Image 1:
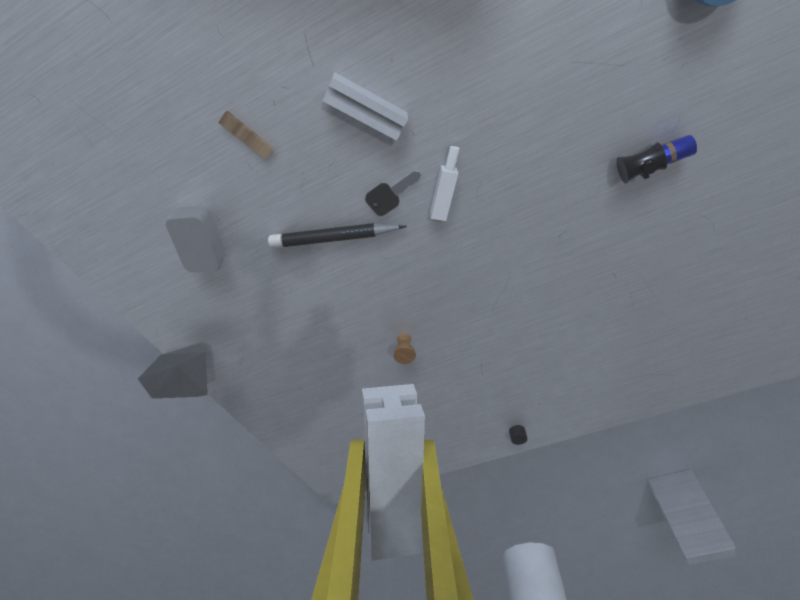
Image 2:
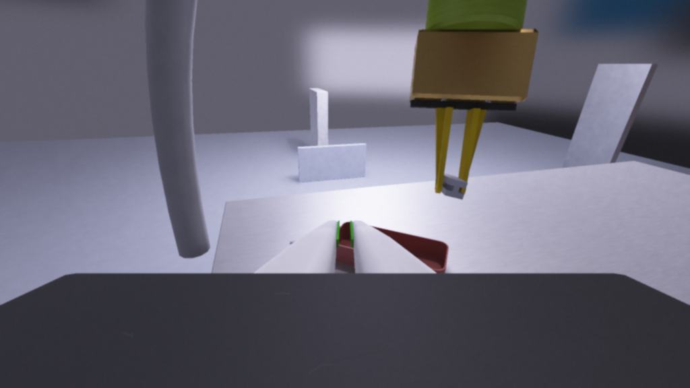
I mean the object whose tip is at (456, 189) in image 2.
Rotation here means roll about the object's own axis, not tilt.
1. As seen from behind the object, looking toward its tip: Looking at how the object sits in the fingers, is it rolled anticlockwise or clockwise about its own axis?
Anticlockwise

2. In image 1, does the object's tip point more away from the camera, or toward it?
Away
